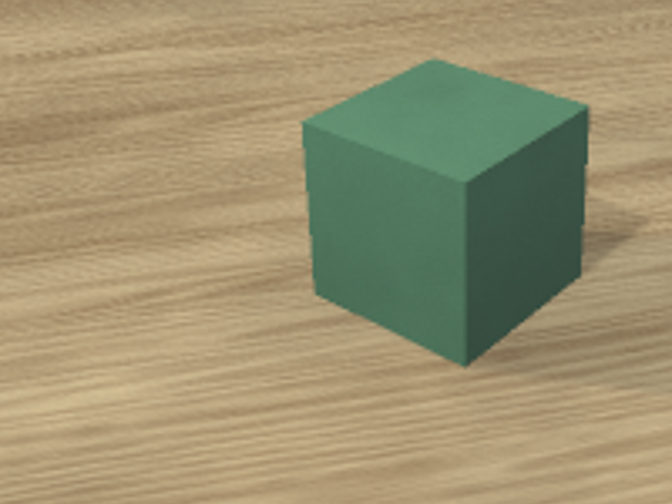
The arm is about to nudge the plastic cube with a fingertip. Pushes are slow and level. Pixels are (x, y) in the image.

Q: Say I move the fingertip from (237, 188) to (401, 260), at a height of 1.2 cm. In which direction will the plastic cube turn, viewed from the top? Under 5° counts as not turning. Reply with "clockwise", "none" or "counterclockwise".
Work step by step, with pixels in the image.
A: In the image, it goes mostly right.
The center of mass is at (448, 202). Projected to the push's height, it's at (448, 237).
The push's line passes below the center of mass.
Pushing right, below the center of mass, turns it counterclockwise.
Answer: counterclockwise
